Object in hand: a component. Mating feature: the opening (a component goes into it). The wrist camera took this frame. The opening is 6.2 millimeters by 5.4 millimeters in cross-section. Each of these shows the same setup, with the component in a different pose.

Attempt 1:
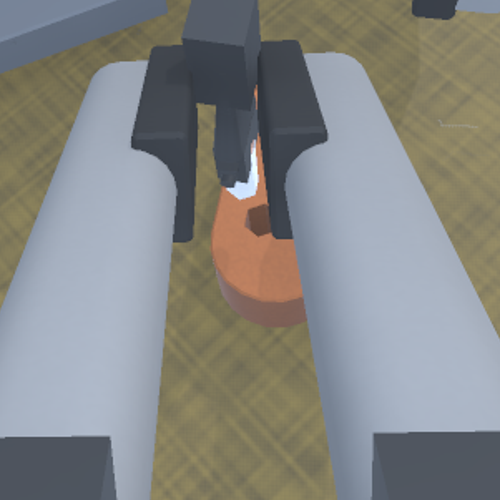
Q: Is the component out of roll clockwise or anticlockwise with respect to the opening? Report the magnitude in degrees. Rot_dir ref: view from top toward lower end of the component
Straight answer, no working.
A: 1° clockwise
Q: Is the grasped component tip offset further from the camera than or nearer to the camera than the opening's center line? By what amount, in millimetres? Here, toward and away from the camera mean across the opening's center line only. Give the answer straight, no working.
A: 2.1 mm further

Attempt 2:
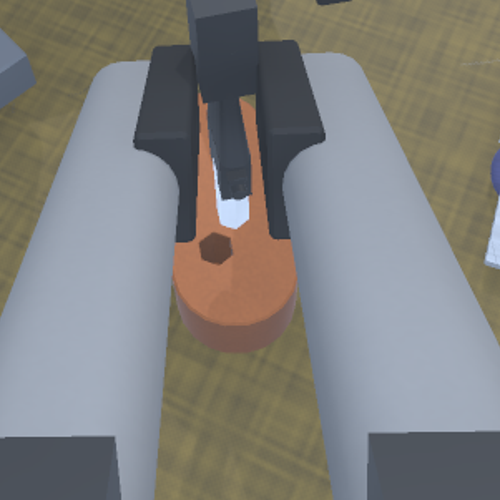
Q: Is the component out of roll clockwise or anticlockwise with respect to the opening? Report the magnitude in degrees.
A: 2° anticlockwise
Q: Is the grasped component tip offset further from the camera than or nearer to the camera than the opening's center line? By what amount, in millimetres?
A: 0.7 mm further

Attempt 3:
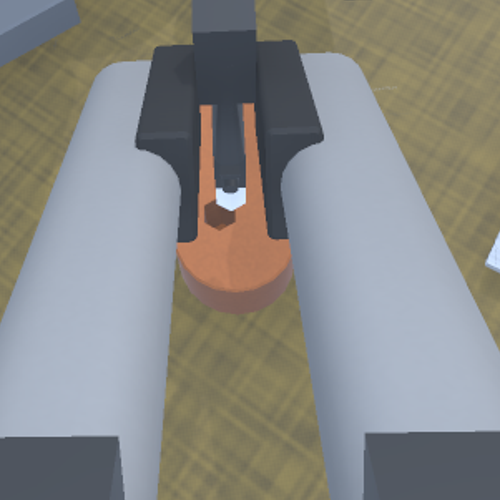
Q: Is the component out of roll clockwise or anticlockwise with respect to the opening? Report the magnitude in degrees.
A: 1° anticlockwise
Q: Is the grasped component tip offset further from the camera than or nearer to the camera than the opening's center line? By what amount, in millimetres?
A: 2.2 mm nearer
